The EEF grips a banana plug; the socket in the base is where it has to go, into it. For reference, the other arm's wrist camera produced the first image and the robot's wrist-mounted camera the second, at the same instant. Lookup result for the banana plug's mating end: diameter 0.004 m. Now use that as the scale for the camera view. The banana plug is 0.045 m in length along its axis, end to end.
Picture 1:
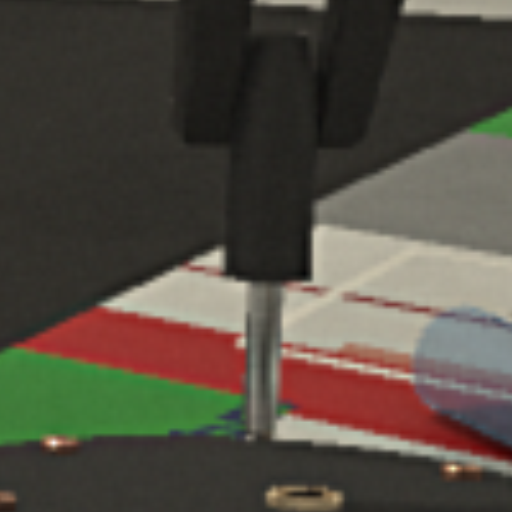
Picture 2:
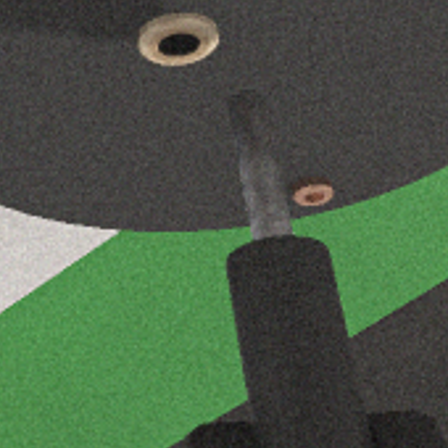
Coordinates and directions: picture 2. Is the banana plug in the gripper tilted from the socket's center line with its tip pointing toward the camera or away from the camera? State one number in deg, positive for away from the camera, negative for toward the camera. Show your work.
Tip at (245, 96)
30 mm back along its center line: (301, 385)
If it were straight, that would be at (302, 384)
The difference has a component of 0.7 px away from the camera
At about 4.21 px/mm, that's 0.7 / 4.21 = 0.2 mm
Its rear end leans asin(0.2 / 30) = 0° that way
Final answer: 0

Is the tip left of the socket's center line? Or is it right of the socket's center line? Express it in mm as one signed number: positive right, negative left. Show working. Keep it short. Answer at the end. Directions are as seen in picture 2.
Tip at (245, 96), socket at (178, 44)
Gap along the axis ≈ 7.0 mm
Pushed straight in, it lands at (234, 40)
Its miss has a component of 55.2 px right
Scale that way ≈ 9.21 px/mm
Offset = 55.2 / 9.21 = 6.0 mm
Final answer: +6.0
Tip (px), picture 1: (259, 435)
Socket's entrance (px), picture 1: (305, 493)
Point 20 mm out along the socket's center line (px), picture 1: (313, 321)
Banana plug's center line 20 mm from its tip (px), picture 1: (267, 260)
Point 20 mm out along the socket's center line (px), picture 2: (207, 215)
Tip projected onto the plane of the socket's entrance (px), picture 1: (256, 495)

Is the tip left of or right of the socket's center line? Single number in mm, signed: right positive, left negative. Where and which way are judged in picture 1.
-5.5

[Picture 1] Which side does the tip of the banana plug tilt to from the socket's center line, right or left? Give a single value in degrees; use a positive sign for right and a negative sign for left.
0

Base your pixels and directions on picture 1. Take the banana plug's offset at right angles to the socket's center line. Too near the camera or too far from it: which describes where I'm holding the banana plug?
Too near the camera.
